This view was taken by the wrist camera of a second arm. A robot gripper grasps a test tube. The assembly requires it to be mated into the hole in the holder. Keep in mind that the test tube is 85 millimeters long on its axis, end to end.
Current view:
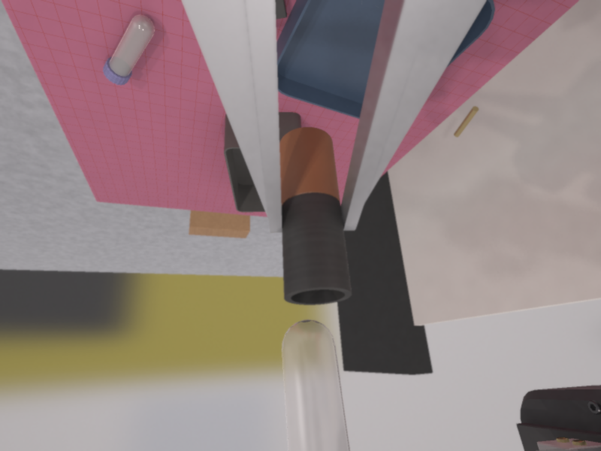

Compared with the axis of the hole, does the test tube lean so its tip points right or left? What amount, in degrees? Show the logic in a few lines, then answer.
Tip at (305, 320)
30 mm back along its center line: (315, 409)
If it were straight, that would be at (311, 409)
The difference has a component of 3.8 px right
At about 2.9 px/mm, that's 3.8 / 2.9 = 1.3 mm
Its rear end leans asin(1.3 / 30) = 2° that way, so its tip points left
Answer: left, 2°
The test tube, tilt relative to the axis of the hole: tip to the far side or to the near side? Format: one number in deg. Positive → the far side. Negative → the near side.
3
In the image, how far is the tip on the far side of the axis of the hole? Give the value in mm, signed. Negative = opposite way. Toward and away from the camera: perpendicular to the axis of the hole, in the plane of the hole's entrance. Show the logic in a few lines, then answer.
Tip at (305, 320), hole at (317, 297)
Gap along the axis ≈ 7.4 mm
Pushed straight in, it lands at (304, 301)
Its miss has a component of 4.1 px to the far side
Scale that way ≈ 0.63 px/mm
Offset = 4.1 / 0.63 = 6.5 mm
Answer: 6.5
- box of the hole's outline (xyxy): [290, 289, 344, 303]
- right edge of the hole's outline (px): (344, 295)
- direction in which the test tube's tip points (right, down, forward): [-0.10, -0.86, 0.50]
